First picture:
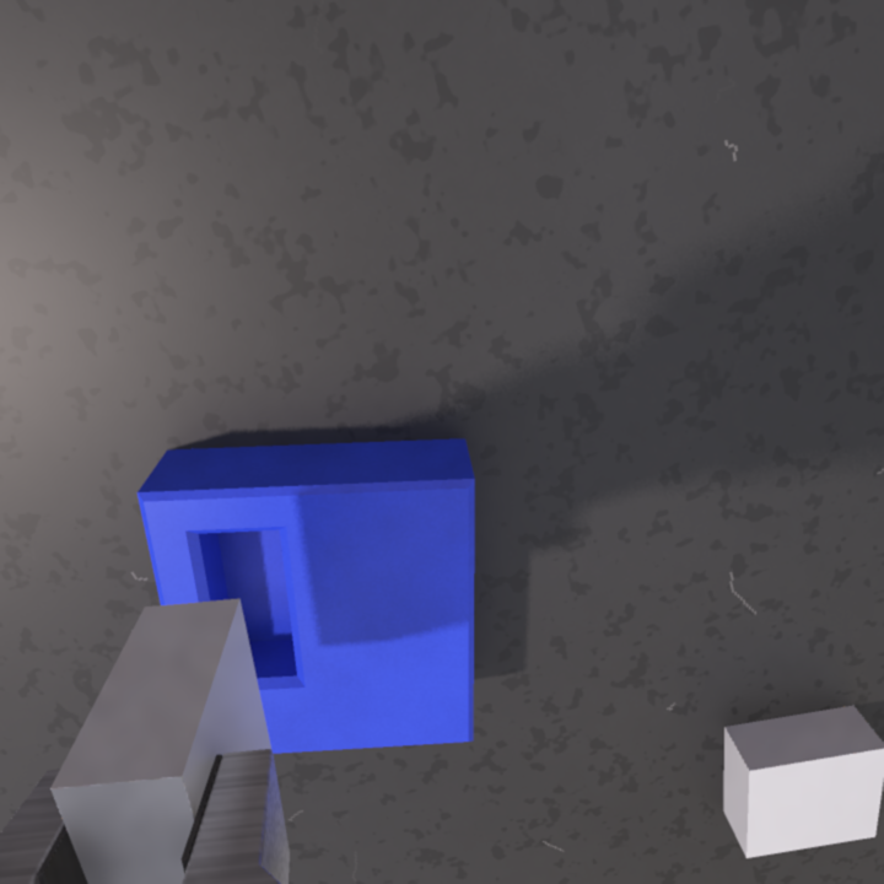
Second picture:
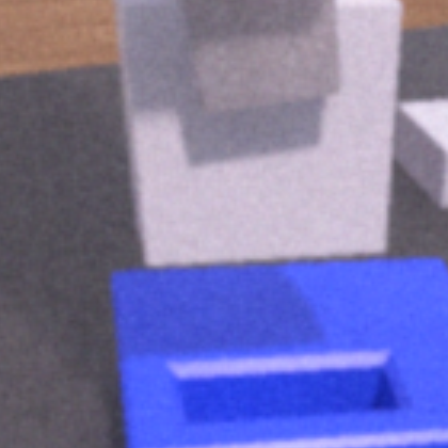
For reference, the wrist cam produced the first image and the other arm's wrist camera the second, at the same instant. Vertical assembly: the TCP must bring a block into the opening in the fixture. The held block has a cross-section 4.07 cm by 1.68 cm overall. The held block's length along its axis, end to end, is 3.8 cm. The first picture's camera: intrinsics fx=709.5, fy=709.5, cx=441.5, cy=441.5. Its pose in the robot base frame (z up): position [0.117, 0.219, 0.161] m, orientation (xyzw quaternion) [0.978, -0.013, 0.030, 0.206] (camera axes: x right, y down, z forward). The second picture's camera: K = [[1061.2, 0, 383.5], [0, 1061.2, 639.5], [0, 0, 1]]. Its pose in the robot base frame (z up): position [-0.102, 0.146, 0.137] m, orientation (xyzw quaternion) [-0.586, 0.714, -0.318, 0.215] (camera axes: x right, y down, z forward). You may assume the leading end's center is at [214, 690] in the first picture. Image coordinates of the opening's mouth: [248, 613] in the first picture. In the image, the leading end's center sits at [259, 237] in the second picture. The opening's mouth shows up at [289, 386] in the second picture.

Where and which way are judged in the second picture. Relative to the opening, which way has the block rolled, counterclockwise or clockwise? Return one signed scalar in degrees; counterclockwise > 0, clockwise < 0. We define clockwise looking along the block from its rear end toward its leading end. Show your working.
Across its leading end, its midline runs from [141, 243] to [372, 231]
Matched to the opening, that would run from [141, 241] to [373, 233]
So it's rolled about 3° counterclockwise
Answer: 3
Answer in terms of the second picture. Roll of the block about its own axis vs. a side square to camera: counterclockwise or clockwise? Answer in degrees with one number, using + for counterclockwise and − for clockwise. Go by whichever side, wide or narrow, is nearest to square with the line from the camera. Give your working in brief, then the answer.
Across its leading end, its midline runs from [141, 243] to [372, 231]
Square to the camera, that would run from [141, 234] to [375, 240]
So it's rolled about 10° counterclockwise
Answer: 10
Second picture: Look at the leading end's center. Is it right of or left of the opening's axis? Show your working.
Leading end at [259, 237], opening at [289, 386]
Gap along the axis ≈ 30.4 mm
Pushed straight in, it lands at [262, 388]
Its miss has a component of 27.1 px left
Scale that way ≈ 5.13 px/mm
Offset = 27.1 / 5.13 = 5.3 mm
Answer: left
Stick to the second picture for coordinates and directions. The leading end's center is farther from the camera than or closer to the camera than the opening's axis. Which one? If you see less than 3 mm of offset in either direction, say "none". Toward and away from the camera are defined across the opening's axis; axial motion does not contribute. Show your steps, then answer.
The second picture: leading end at [259, 237], opening at [289, 386]
The first picture: leading end at [214, 690], opening at [248, 613]
Let g be the gap along the axis, d the offset away from the second picture's camera, and s the offset to the right in the second picture
s ≈ -5.3 mm
In the second picture it looks 25.2 mm out along the axis: 0.85 g + 0.53 d + 0.01 s = 25.2
In the first picture it looks -2.2 mm across the axis (right is positive): 0.98 d + 0.2 s = -2.2
Solving: g = 30.4 mm, d = -1.2 mm
Answer: none
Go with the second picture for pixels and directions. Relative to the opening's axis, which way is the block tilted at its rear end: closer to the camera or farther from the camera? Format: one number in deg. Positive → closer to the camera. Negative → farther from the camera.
0
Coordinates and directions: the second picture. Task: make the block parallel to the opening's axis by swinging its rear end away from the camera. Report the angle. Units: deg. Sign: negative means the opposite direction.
0
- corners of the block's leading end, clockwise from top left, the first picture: [144, 606], [239, 598], [274, 764], [190, 772]
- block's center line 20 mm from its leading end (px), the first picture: [186, 778]
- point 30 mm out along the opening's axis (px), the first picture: [220, 710]
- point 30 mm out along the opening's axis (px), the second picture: [290, 237]
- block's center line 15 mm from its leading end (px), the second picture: [258, 148]
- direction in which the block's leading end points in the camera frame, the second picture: [-0.07, 0.71, 0.71]
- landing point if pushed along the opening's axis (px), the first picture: [244, 594]
